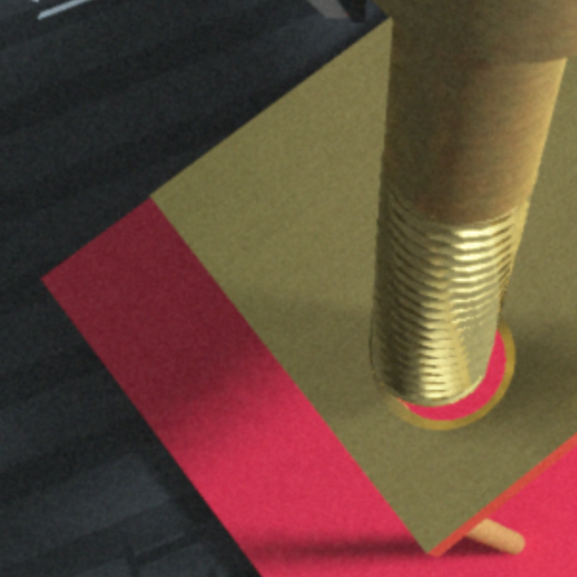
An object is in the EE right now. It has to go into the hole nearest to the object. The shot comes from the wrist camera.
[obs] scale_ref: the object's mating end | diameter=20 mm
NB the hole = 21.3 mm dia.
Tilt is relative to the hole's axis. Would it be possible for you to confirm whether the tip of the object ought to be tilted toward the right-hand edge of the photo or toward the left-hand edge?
It ought to be tilted toward the right-hand edge.
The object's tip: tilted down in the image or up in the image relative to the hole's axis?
Down
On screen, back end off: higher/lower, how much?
Higher, 13°
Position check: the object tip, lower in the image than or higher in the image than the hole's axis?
Lower
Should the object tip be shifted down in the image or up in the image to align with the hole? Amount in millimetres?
1.4 mm up
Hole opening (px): (443, 359)
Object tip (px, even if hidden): (428, 355)
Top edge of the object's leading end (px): (430, 308)
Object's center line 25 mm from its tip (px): (440, 285)
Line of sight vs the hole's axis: 19°
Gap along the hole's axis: 8.5 mm
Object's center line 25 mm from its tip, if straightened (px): (385, 317)
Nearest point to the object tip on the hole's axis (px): (430, 347)
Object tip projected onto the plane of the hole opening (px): (441, 366)
